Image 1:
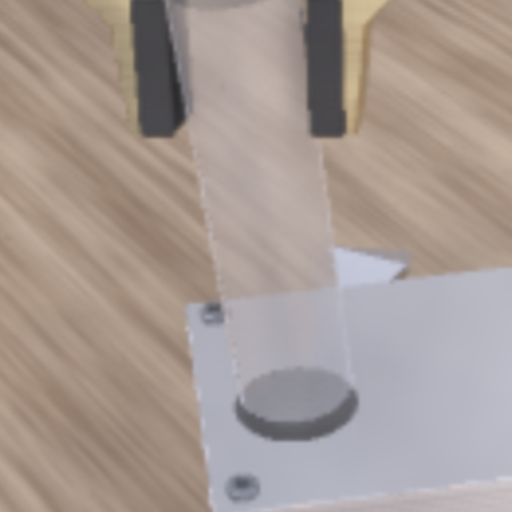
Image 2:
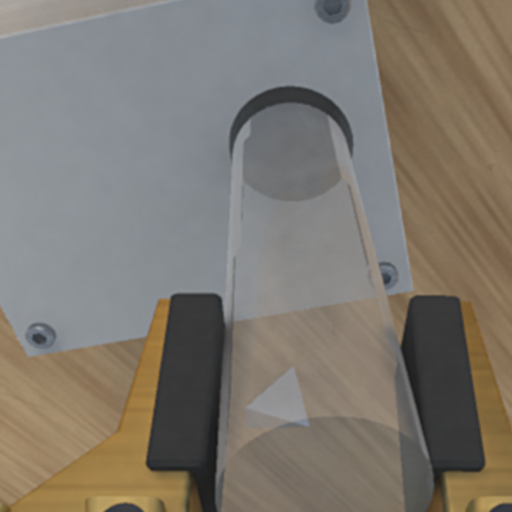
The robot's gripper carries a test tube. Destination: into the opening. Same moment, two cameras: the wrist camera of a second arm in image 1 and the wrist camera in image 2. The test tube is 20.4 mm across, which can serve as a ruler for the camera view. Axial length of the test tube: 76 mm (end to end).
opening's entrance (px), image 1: [296, 403]
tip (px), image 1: [296, 391]
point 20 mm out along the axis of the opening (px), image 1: [288, 308]
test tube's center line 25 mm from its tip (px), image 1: [277, 271]
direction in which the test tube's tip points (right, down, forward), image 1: [0.09, 0.69, 0.71]
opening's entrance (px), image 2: [291, 146]
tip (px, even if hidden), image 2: [290, 156]
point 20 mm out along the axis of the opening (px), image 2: [289, 198]
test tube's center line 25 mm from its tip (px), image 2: [297, 225]
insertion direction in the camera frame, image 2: [-0.02, -0.55, 0.83]
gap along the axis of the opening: 2 mm
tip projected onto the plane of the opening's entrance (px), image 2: [290, 151]
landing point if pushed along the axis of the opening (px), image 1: [297, 400]

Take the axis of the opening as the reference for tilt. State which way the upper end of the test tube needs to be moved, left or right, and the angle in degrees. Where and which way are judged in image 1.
Right, 4 degrees

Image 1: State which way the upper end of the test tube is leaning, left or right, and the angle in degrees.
Left, 4 degrees

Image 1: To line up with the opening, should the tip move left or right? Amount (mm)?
0 mm

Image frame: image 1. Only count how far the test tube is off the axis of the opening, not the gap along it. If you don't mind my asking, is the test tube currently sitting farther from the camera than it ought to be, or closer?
farther

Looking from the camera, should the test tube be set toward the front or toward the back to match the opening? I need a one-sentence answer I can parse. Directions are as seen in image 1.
It should be set toward the front.
